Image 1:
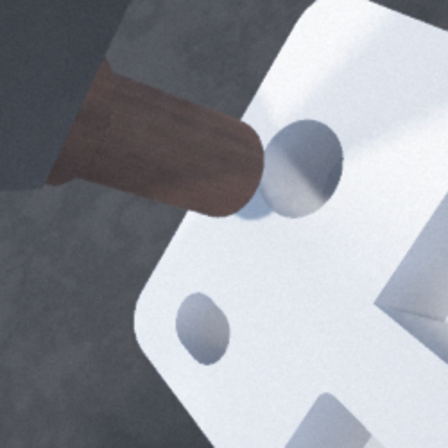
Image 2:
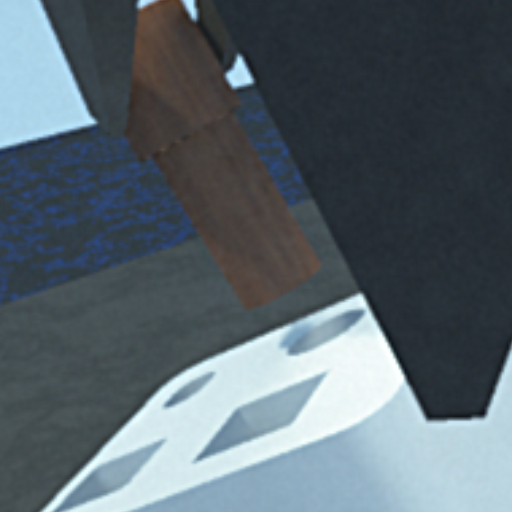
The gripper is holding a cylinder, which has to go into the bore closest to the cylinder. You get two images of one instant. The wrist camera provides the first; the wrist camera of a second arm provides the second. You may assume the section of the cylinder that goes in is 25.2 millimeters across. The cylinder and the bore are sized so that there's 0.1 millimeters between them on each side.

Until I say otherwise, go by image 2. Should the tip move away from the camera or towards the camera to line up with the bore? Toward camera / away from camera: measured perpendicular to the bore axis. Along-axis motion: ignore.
towards
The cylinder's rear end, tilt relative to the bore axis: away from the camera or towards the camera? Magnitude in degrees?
0°
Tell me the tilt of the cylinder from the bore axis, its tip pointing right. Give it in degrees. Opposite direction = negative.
1
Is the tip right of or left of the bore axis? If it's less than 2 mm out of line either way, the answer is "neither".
left
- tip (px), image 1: [223, 168]
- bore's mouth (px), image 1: [298, 168]
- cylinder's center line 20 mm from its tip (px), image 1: [164, 148]
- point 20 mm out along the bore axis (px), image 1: [242, 147]
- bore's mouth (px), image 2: [326, 331]
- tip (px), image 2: [282, 286]
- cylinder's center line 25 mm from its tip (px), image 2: [237, 209]
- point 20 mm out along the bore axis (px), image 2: [290, 270]
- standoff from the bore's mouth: 16 mm
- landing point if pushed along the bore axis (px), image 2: [309, 332]
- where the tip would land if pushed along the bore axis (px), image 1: [266, 183]
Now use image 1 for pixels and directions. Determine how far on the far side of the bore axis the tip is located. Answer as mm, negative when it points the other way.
8
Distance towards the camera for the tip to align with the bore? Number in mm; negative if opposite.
8
